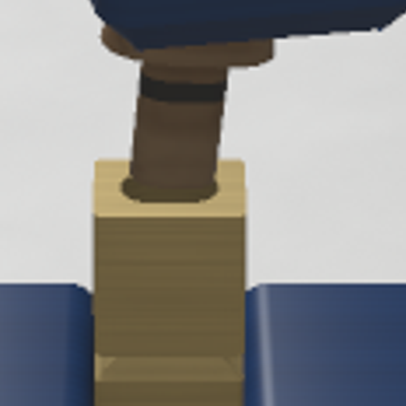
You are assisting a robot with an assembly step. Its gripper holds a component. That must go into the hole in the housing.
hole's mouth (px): (169, 187)
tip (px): (171, 178)
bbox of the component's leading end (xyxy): [129, 167, 214, 189]
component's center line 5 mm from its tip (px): (183, 80)
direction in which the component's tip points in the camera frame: [-0.11, 0.91, 0.41]
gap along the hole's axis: 0 mm
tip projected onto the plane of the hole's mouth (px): (171, 186)
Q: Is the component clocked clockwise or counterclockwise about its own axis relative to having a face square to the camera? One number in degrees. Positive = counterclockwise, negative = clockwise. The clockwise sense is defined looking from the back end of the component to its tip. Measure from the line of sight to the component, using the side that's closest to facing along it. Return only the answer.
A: 14.5
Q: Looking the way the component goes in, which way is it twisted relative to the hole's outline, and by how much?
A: Counterclockwise, 11.4°
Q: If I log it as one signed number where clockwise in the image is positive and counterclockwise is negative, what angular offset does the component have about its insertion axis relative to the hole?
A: -11.4°
